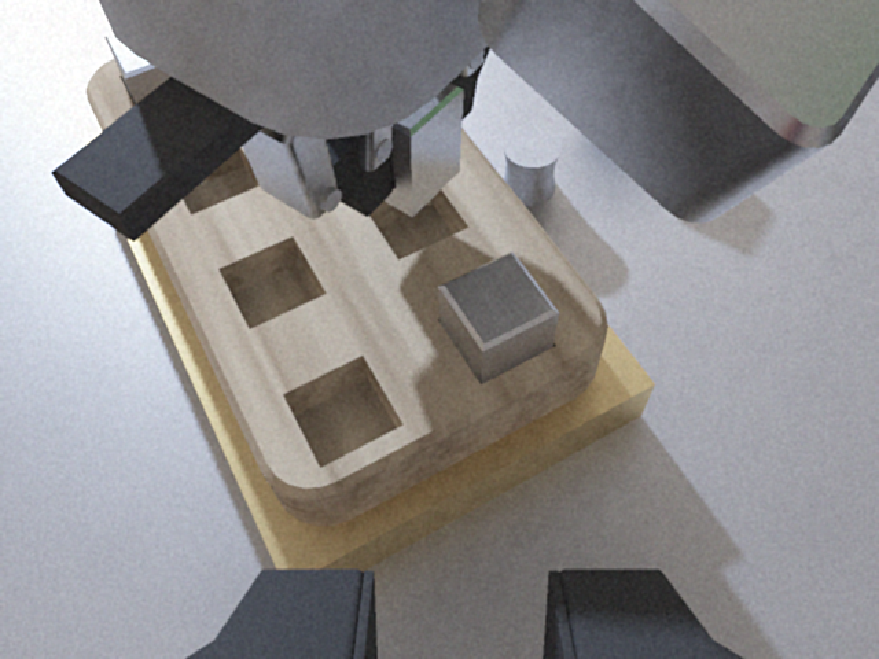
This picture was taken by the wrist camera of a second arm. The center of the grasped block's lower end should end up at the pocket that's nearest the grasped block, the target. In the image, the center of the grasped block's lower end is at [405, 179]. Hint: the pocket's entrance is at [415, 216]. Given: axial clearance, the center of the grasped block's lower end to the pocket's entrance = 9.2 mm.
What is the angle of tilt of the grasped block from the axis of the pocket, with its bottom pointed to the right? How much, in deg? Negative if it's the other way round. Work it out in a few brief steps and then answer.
Bottom at [405, 179]
10 mm back along its center line: [404, 146]
If it were straight, that would be at [402, 148]
The difference has a component of 2.2 px to the right
At about 4.63 px/mm, that's 2.2 / 4.63 = 0.5 mm
Its rear end leans asin(0.5 / 10) = 3° that way, so its bottom points to the left
=> -3
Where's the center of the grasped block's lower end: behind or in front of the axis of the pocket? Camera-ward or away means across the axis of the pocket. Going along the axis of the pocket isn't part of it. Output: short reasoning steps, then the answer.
Bottom at [405, 179], pocket at [415, 216]
Gap along the axis ≈ 9.2 mm
Pushed straight in, it lands at [408, 205]
Its miss has a component of 11.0 px away from the viewer
Scale that way ≈ 3.33 px/mm
Offset = 11.0 / 3.33 = 3.3 mm
=> Behind
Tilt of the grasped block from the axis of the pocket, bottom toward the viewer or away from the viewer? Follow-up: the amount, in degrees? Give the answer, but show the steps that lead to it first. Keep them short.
Bottom at [405, 179]
10 mm back along its center line: [404, 146]
If it were straight, that would be at [402, 148]
The difference has a component of 2.1 px away from the viewer
At about 3.43 px/mm, that's 2.1 / 3.43 = 0.6 mm
Its rear end leans asin(0.6 / 10) = 3° that way, so its bottom points toward the viewer
=> 3 degrees toward
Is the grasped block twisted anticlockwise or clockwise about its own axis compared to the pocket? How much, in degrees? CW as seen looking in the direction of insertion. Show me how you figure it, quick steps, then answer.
Across its bottom, its midline runs from [378, 164] to [433, 194]
Matched to the pocket, that would run from [389, 158] to [422, 202]
So it's rolled about 24° anticlockwise
=> 24 degrees anticlockwise
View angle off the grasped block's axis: 45 degrees
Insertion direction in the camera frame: [0.03, 0.51, 0.86]
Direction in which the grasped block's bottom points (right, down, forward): [-0.01, 0.57, 0.82]
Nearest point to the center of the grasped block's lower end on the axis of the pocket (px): [412, 190]
